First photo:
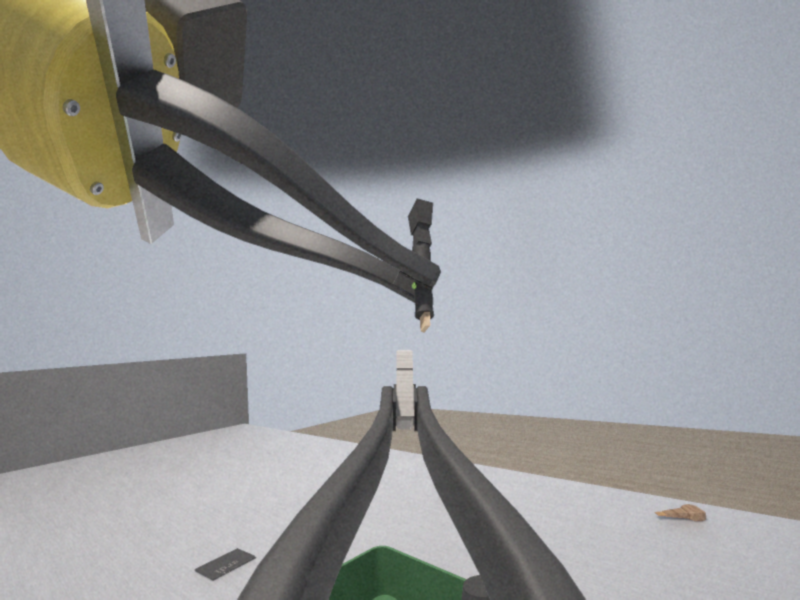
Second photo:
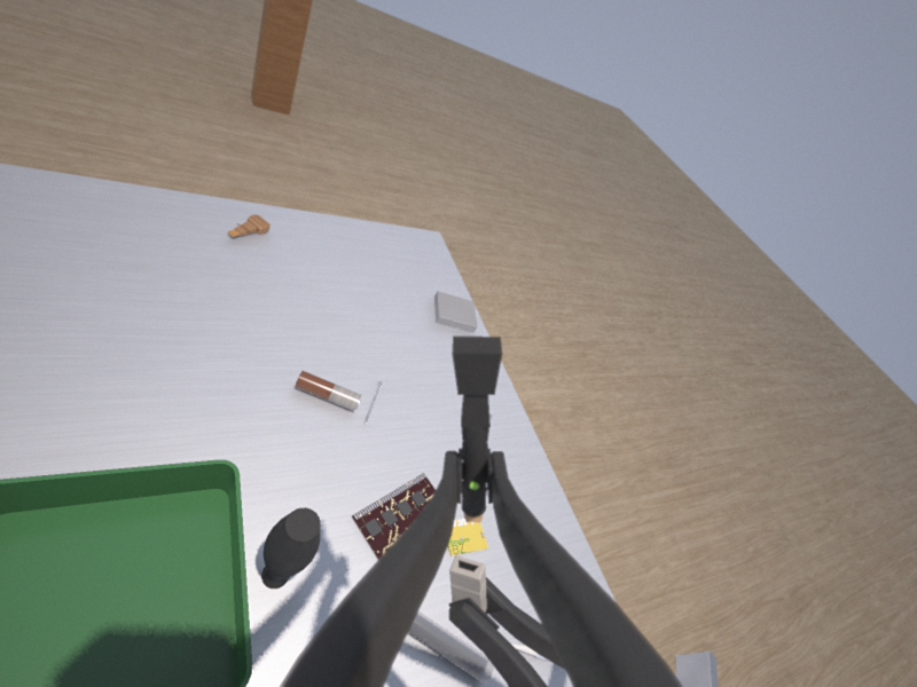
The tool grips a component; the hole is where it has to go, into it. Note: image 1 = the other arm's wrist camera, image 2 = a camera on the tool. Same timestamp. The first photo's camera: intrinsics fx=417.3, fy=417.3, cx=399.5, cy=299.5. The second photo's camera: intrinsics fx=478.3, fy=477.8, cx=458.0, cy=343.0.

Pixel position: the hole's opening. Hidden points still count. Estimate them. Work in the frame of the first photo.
[404, 357]
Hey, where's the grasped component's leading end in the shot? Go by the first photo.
[424, 329]
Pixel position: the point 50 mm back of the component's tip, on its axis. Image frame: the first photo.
[421, 228]
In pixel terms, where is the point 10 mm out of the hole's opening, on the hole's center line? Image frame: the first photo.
[404, 332]
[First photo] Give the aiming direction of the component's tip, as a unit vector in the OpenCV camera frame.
[0.00, 0.83, -0.56]
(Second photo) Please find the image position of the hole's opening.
[467, 566]
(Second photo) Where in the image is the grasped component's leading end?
[473, 520]
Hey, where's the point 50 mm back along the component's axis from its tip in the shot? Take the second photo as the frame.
[476, 385]
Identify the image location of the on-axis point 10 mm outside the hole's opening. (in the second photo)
[466, 544]
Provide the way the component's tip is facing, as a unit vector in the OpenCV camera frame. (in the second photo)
[0.00, 0.86, 0.51]
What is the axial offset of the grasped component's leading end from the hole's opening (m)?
0.012 m
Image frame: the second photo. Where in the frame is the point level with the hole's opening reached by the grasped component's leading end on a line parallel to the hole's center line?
[474, 545]
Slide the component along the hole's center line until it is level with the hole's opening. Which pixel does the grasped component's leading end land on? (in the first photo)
[426, 357]
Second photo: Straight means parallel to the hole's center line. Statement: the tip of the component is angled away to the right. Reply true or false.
false
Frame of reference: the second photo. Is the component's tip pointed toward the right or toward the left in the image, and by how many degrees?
Toward the left, 2°
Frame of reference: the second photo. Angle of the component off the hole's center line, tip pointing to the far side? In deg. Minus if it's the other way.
1
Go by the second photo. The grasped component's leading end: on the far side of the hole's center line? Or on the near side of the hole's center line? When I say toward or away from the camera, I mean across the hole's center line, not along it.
far side
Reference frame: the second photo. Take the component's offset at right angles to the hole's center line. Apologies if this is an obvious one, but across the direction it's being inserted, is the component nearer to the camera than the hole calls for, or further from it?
further
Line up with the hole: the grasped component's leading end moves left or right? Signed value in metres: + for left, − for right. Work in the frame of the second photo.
0.002
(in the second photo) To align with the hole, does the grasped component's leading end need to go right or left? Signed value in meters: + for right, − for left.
-0.002
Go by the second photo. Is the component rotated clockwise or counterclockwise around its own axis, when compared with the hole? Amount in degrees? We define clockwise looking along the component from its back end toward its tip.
counterclockwise, 19 deg
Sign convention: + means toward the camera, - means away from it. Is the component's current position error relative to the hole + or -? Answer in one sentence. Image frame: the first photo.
The error is -.
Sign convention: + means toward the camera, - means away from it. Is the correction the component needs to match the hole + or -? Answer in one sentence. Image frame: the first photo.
The correction is +.
